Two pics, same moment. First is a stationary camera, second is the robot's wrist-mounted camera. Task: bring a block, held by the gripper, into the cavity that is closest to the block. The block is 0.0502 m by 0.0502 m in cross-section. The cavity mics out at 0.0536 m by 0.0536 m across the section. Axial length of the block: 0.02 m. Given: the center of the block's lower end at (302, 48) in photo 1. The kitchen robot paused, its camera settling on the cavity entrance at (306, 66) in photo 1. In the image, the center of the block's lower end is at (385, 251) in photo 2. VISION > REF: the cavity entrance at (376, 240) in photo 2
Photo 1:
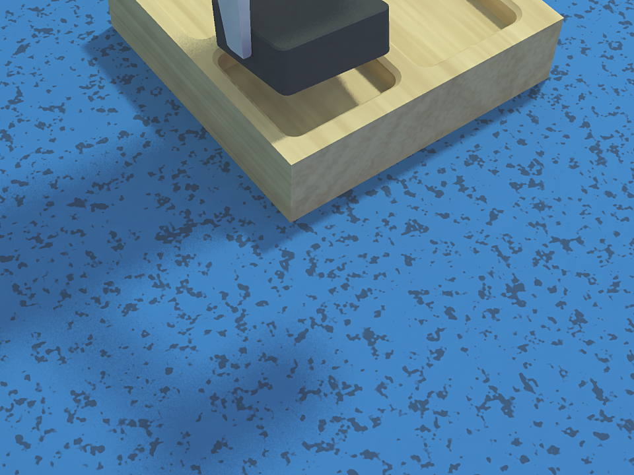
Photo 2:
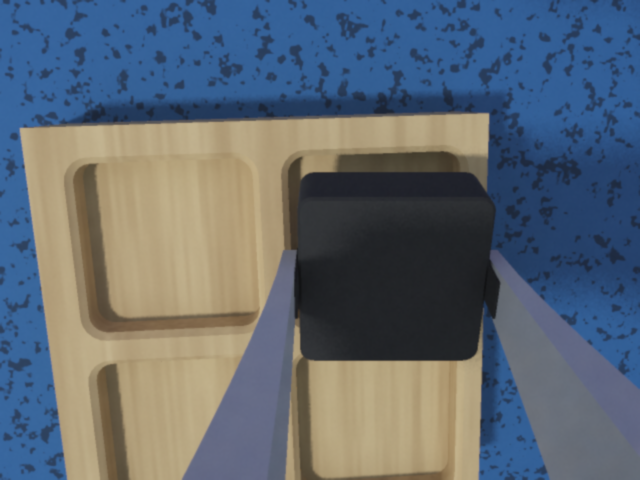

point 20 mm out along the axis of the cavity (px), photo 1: (307, 28)
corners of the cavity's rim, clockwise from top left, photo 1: (211, 55), (320, 2), (402, 78), (290, 137)
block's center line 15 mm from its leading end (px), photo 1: (299, 13)
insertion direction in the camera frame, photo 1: [-0.03, 0.60, 0.80]
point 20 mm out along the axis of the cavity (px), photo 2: (386, 256)
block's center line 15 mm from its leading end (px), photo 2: (390, 276)
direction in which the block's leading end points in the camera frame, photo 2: [0.00, -0.42, 0.91]
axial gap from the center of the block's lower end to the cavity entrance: 9.8 mm
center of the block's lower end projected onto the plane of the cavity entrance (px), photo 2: (380, 243)
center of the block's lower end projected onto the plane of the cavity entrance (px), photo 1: (301, 66)

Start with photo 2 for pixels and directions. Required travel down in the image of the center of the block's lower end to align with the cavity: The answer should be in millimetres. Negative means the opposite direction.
-1.2

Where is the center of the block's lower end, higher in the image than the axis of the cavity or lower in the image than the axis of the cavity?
lower

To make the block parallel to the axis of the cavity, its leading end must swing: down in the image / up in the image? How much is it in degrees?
down, 13 deg

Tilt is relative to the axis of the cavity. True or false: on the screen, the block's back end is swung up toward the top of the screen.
False

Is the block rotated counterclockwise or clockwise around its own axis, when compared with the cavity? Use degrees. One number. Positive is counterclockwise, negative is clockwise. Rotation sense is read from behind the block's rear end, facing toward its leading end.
-1

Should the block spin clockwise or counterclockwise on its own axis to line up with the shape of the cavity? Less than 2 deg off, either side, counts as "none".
none

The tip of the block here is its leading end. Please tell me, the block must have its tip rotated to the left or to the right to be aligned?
To the left.

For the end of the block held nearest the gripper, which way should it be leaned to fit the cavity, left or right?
right

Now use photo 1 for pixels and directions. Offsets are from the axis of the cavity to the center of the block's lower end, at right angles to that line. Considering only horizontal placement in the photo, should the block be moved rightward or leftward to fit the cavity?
It should be moved rightward.

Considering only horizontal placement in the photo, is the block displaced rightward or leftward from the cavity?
It's displaced leftward.
